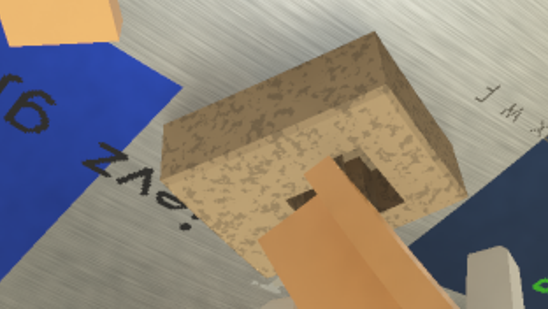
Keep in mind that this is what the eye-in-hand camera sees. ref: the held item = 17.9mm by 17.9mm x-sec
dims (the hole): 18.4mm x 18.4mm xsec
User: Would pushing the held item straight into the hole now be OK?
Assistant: Not yet. Swing the held item's rear end 19° to the left and 9° away from the viewer, pivoting on its leading end. Shift the held item 5.1 mm to the right and 11.1 mm away from the viewer. Then push it straight in.
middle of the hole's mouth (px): (339, 194)
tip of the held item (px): (313, 219)
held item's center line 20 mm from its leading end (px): (369, 299)
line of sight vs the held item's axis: 45°
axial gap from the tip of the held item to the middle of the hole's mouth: 14.4 mm
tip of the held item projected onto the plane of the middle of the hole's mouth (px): (305, 156)
